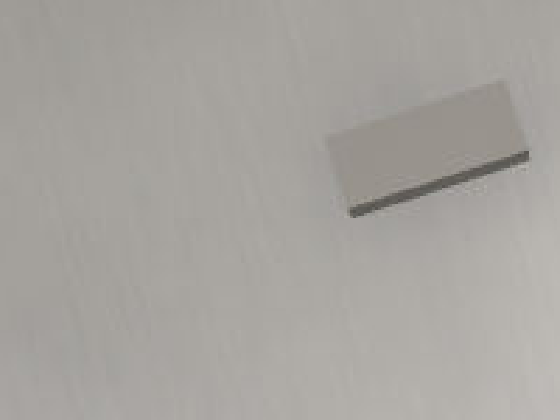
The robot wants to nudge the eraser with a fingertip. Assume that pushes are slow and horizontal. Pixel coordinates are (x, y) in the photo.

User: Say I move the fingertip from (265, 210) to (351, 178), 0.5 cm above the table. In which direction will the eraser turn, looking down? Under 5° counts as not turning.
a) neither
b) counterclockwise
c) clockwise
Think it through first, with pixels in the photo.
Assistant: In the photo, it goes mostly right.
The center of mass is at (428, 149).
The push's line passes through the center of mass.
Pushing right, through the center of mass, slides it with almost no turn.
Answer: a
